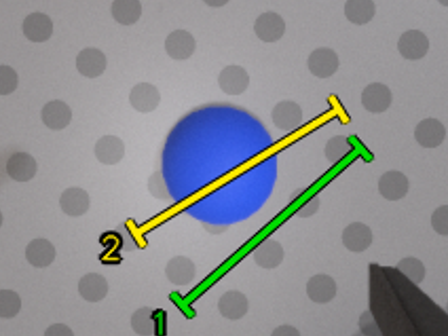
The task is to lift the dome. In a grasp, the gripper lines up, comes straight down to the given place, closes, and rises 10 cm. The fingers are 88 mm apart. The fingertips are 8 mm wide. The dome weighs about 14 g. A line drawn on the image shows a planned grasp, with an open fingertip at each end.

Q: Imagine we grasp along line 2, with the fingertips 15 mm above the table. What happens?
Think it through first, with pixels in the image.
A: Open fingertips: [136, 233] and [338, 109]
Way in: clear.
The fingers overlap it by 7 mm from their tips.
They meet a corner or a slope.
That's too steep for friction to hold.
Answer: It slips out of the fingers as they lift.
